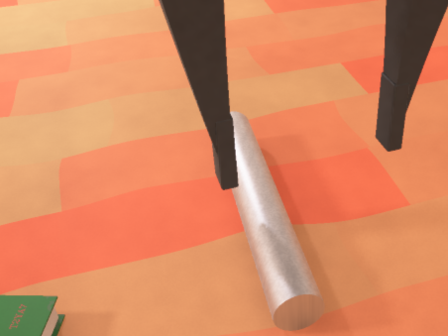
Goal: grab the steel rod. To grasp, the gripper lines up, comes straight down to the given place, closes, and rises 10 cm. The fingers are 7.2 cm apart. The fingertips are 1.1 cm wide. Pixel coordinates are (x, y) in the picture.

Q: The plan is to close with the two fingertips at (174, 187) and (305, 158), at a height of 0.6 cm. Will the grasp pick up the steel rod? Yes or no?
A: Yes
